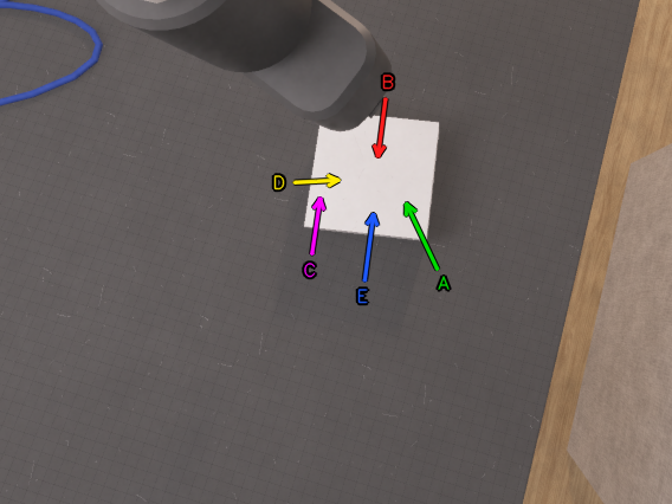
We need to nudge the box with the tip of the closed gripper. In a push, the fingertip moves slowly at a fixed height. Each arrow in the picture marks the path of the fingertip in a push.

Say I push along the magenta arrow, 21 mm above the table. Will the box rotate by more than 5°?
Yes
